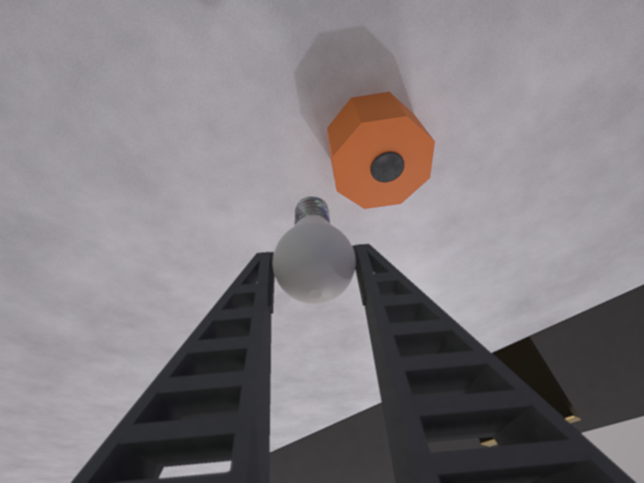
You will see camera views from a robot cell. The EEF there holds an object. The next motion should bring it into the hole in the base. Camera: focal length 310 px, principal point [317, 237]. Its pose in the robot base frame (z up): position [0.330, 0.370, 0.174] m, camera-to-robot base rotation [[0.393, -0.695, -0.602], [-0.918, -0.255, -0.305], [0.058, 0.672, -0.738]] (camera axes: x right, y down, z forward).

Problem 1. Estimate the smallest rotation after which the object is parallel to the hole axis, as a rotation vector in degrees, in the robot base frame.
[2, -2, 0]

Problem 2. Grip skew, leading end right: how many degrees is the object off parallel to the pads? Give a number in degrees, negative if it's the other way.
1

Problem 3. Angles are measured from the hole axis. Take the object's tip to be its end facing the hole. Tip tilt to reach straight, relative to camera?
3° toward the camera.

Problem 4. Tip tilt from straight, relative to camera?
3° away from the camera.

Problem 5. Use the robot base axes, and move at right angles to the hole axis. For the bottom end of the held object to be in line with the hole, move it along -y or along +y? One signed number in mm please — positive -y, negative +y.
39.0

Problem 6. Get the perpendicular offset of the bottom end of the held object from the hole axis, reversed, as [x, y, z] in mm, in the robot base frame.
[11.7, -39.0, 0.0]

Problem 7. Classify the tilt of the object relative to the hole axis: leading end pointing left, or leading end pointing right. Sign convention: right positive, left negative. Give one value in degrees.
0

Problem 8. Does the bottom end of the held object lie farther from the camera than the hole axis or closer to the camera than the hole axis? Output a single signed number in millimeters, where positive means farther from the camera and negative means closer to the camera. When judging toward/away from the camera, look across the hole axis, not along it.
-16.2

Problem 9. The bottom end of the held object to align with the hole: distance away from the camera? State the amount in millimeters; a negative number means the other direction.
16.2

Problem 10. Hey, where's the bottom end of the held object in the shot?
[311, 210]

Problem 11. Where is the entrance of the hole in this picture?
[387, 168]

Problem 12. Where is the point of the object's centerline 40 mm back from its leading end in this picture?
[315, 284]

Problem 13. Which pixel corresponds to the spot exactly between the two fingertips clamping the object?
[313, 252]

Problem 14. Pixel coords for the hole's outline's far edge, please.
[389, 180]

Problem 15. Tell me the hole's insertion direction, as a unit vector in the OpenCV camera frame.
[-0.06, -0.67, 0.74]

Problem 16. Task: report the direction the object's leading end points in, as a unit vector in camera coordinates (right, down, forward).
[-0.04, -0.63, 0.77]

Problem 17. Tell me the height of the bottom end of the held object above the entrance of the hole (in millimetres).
38.6 mm

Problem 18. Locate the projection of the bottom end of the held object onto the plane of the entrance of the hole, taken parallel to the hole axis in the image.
[308, 162]

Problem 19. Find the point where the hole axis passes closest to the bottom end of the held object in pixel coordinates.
[408, 215]
